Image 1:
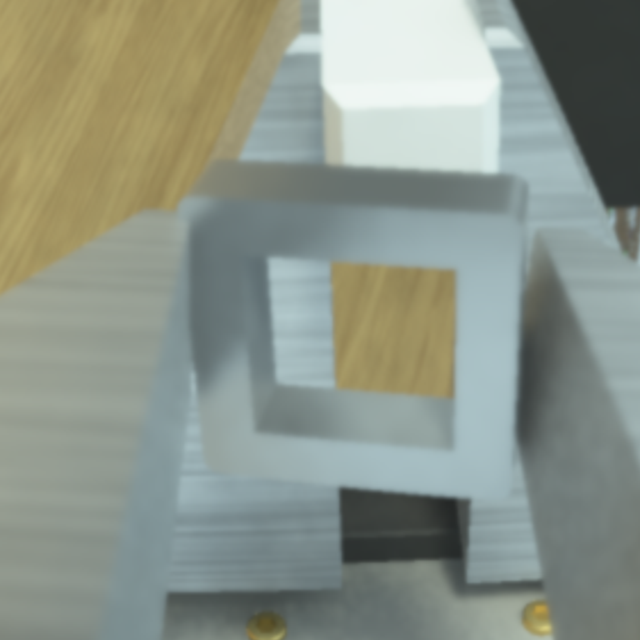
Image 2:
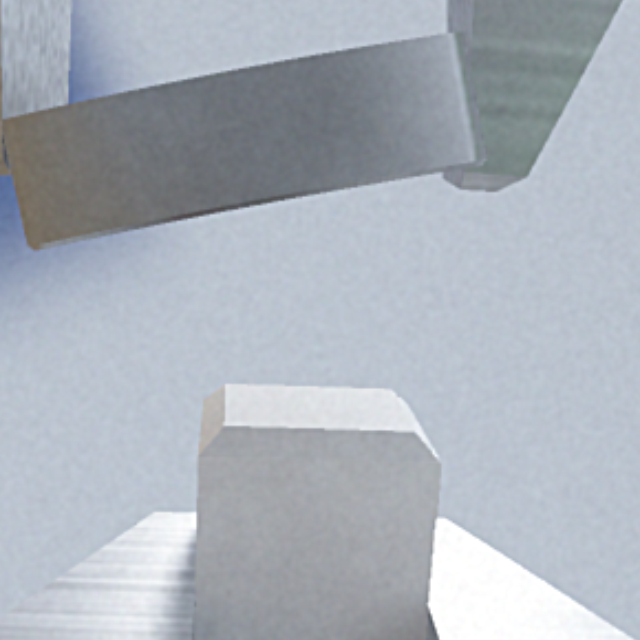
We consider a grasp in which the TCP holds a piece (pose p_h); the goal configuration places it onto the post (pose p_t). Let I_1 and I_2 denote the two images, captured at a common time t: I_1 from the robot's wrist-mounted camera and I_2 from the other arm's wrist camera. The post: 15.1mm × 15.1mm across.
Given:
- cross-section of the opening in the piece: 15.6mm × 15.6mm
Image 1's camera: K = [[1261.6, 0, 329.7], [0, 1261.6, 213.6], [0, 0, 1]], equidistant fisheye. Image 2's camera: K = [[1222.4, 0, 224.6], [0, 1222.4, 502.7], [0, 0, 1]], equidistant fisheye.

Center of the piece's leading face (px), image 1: (367, 308)
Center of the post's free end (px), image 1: (413, 170)
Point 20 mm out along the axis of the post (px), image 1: (433, 284)
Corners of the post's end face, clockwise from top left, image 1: (342, 108), (483, 104), (480, 230), (346, 234)
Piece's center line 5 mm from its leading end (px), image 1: (355, 341)
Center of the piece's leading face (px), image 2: (253, 192)
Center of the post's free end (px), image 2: (314, 405)
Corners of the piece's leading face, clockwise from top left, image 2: (25, 253), (80, 217), (418, 152), (492, 164)
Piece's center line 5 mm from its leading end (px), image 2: (237, 111)
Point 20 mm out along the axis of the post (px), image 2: (326, 104)
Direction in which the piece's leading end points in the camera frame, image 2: [0.19, 0.93, 0.30]
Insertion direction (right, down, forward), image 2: [-0.03, 0.95, 0.31]
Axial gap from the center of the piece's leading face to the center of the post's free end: 14.4 mm
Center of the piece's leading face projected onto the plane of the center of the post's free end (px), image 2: (245, 422)
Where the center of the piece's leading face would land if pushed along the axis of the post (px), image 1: (361, 225)
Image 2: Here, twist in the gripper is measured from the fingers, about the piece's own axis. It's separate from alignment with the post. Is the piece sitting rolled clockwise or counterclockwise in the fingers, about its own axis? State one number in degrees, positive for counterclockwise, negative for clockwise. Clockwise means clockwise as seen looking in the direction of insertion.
6
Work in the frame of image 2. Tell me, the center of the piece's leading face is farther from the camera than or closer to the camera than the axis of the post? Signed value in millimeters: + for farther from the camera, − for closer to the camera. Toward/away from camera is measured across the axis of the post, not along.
-5.3
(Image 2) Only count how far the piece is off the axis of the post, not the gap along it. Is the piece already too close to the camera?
Yes
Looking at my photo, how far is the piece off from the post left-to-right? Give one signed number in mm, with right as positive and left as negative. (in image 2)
-4.4 mm
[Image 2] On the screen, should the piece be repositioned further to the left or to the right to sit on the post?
It should be repositioned further to the right.
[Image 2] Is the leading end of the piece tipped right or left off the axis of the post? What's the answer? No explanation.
Right
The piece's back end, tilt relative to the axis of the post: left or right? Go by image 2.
Left
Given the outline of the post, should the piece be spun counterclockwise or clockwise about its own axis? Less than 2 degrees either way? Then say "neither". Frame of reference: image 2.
neither
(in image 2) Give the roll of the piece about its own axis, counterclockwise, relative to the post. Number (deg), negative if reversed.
0
